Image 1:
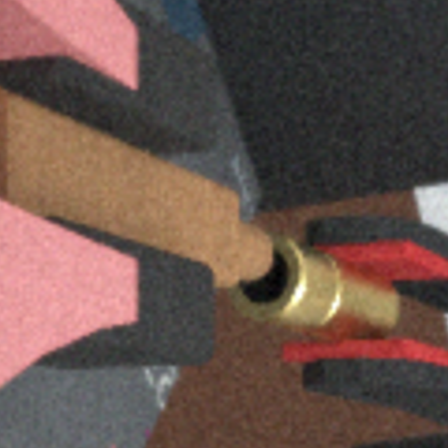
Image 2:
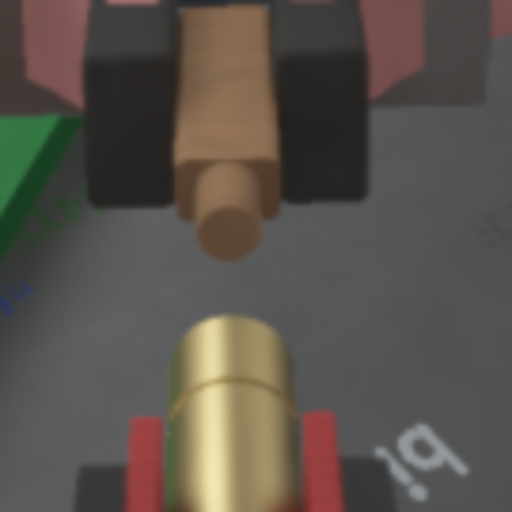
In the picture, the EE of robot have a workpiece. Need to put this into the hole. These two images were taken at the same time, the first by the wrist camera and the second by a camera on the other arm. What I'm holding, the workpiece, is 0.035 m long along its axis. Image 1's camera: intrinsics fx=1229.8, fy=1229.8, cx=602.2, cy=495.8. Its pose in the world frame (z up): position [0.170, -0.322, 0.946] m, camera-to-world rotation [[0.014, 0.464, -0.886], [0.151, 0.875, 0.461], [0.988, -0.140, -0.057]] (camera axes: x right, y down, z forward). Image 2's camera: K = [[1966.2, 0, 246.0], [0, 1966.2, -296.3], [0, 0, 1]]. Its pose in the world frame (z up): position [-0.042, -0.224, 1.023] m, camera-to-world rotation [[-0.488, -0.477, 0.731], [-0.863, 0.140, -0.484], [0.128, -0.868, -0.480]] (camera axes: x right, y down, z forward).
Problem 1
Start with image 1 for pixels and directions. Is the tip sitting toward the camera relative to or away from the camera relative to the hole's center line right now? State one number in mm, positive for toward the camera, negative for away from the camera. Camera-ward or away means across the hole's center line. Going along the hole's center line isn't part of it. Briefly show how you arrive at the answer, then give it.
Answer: Image 1: tip at x=249, y=253, hole at x=263, y=275
Image 2: tip at x=228, y=234, hole at x=231, y=366
Let g be the gap along the axis, d the offset away from image 1's camera, and s the offset downward in image 1
s ≈ -1.6 mm
In image 1 it looks 1.8 mm out along the axis: 0.53 g + 0.85 d + 0.01 s = 1.8
In image 2 it looks 10.2 mm out along the axis: 0.59 g - 0.76 d - 0.27 s = 10.2
Solving: g = 10.7 mm, d = -4.5 mm
Answer: 4.5

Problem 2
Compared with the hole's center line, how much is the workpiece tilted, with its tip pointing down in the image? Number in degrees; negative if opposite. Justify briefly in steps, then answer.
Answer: Tip at x=249, y=253
30 mm back along its center line: x=26, y=173
If it were straight, that would be at x=27, y=174
The difference has a component of 0.7 px up in the image
At about 13.89 px/mm, that's 0.7 / 13.89 = 0.1 mm
Its tail end leans asin(0.1 / 30) = 0° that way
Answer: 0

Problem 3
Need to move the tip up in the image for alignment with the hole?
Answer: No
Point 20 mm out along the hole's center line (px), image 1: x=145, y=236
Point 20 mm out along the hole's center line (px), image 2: x=228, y=222
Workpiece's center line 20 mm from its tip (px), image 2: x=226, y=111
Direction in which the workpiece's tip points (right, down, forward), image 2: [0.02, 0.30, -0.95]
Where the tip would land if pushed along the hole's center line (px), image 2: x=230, y=312
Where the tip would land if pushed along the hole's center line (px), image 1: x=304, y=273
